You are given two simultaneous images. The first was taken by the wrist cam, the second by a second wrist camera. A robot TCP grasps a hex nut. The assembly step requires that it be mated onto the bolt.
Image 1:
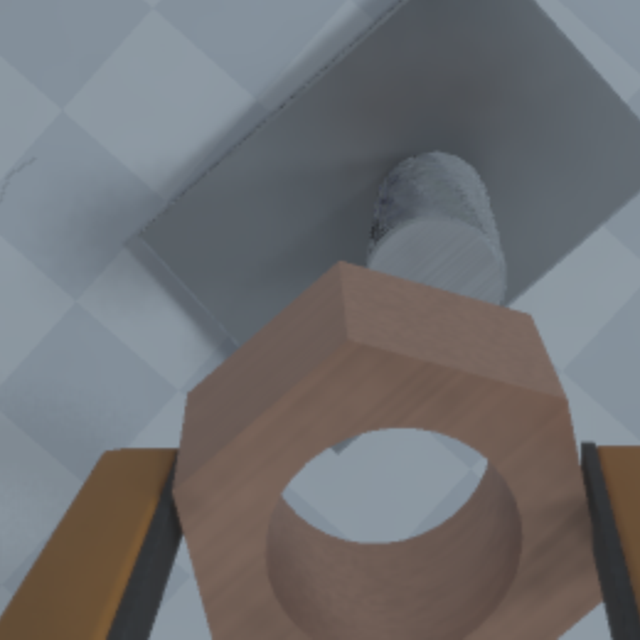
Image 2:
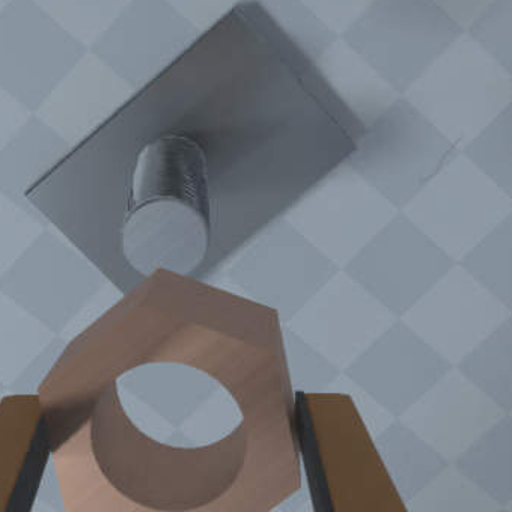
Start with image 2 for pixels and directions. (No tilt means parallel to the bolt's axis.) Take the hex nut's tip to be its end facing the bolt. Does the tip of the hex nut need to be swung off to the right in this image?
No.
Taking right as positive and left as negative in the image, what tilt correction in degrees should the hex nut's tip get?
-6.5°
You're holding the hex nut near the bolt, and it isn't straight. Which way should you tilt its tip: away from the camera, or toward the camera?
toward
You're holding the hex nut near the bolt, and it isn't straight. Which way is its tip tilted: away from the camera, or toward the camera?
away
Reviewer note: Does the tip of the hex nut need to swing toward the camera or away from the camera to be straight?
The tip needs to swing 7.1° toward the camera.
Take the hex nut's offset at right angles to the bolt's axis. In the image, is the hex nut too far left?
No
